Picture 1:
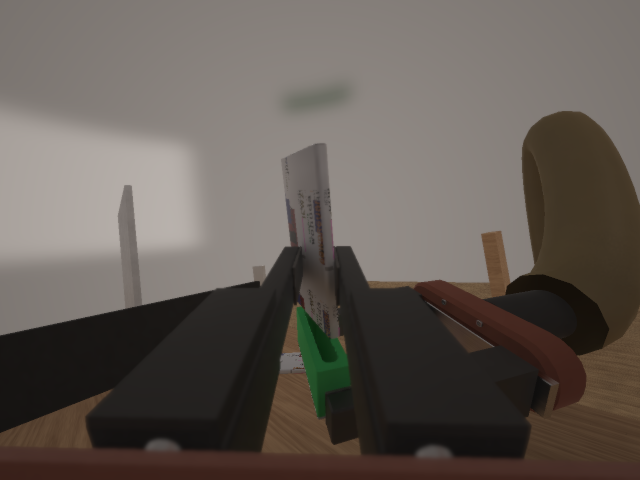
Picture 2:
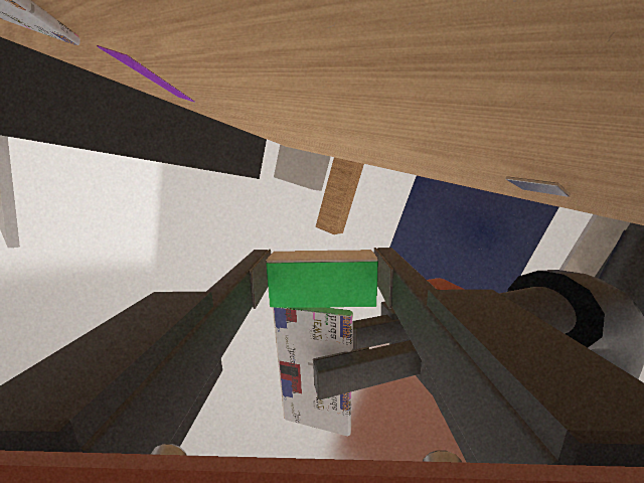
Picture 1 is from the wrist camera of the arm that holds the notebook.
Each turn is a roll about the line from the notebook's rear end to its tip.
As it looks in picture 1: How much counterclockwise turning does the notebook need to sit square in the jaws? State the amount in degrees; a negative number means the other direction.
-28
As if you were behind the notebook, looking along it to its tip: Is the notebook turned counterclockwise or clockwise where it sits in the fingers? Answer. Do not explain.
Counterclockwise
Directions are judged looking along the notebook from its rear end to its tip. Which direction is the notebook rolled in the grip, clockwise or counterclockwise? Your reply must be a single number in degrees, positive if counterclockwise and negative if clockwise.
+28
